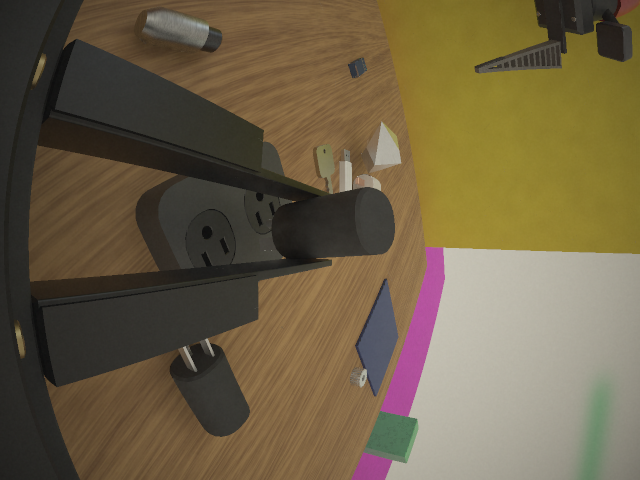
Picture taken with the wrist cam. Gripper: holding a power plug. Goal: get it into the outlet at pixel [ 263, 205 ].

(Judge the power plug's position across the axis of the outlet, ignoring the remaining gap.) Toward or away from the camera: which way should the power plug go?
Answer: Away from the camera

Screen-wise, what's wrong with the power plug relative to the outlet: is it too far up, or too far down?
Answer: It's too far down on the screen.

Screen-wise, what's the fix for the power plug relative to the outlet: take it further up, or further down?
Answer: Take it further up on the screen.

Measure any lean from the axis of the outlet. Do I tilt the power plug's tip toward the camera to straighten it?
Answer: Yes.

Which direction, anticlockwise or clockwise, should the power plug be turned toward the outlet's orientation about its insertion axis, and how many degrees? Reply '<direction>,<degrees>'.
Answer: anticlockwise,30

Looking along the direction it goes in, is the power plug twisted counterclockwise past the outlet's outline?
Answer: No.

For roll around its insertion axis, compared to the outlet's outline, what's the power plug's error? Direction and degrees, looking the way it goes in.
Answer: Clockwise 30°

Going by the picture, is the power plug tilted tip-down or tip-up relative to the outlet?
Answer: tip-down

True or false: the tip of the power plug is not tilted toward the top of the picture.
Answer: True

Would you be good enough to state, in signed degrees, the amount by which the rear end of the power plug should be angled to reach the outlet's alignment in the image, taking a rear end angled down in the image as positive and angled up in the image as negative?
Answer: +7°
